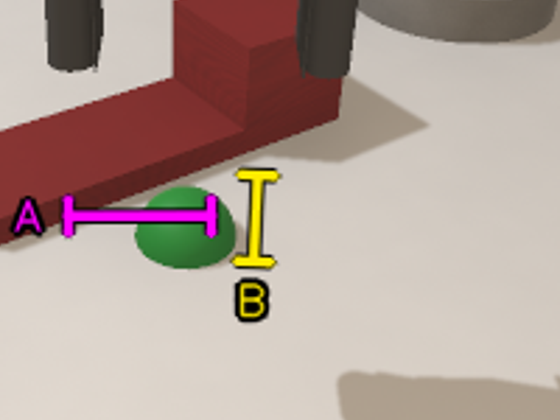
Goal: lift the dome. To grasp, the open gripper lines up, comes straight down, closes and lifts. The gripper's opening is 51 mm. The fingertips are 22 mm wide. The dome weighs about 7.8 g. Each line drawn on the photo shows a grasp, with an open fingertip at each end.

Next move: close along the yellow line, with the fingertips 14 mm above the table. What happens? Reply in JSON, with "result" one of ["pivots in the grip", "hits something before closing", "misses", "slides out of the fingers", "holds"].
{"result": "misses"}
